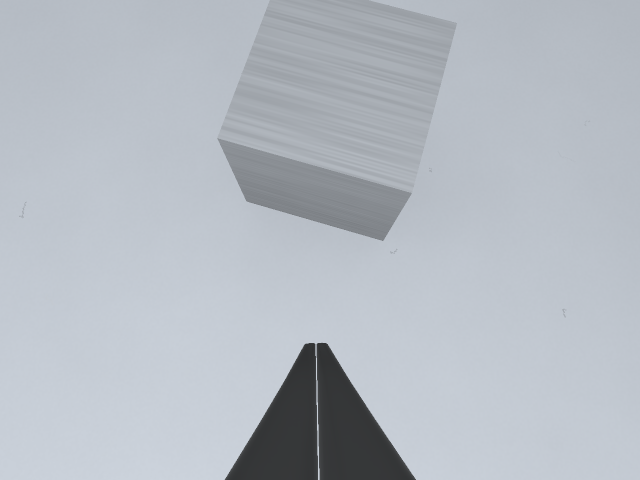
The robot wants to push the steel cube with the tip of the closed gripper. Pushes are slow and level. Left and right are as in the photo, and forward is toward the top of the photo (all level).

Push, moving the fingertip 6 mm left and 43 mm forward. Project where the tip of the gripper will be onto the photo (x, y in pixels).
[289, 161]

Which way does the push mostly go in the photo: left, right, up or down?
up

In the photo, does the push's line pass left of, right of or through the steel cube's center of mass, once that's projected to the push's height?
Left of it

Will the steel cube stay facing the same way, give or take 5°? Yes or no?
No
